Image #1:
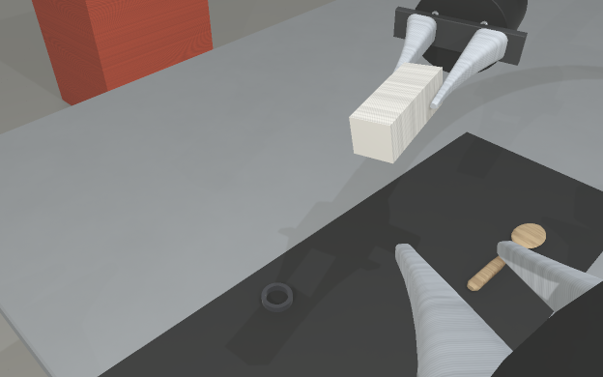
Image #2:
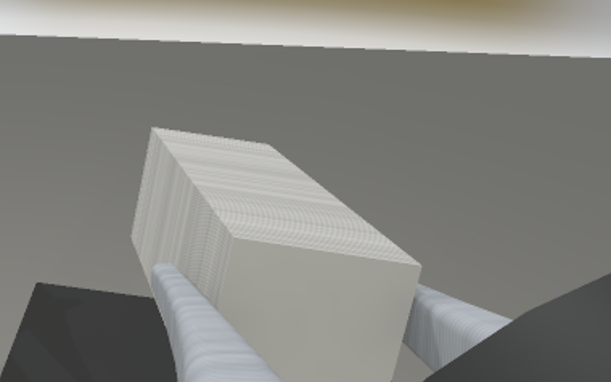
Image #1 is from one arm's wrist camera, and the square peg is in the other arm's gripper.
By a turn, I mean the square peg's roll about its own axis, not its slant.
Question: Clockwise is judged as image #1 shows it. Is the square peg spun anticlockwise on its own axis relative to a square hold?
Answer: Yes

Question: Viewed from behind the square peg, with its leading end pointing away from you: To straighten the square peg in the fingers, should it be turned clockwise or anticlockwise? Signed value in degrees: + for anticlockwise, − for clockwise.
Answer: 9.5

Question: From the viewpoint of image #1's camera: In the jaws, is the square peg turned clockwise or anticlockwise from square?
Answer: Anticlockwise

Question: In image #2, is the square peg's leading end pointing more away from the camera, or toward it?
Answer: Away
